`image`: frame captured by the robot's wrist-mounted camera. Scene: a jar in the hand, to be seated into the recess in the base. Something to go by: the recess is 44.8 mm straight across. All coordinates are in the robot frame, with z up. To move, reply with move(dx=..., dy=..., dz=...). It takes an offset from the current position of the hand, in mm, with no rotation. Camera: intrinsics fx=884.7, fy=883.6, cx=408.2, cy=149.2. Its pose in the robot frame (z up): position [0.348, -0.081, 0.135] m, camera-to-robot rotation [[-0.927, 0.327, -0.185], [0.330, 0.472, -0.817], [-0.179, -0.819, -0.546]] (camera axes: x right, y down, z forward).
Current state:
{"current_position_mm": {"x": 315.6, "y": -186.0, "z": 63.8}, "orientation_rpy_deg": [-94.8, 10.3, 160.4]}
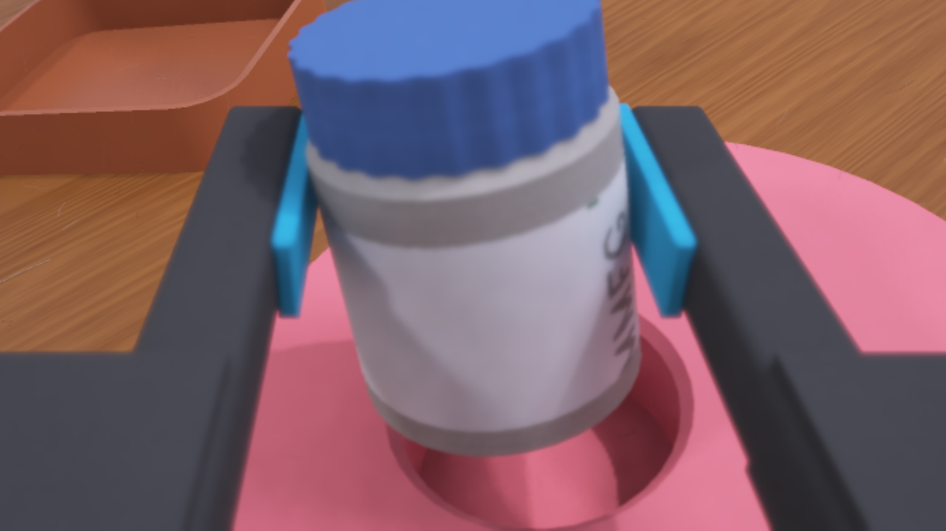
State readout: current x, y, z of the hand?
{"x": 315.6, "y": -186.0, "z": 63.8}
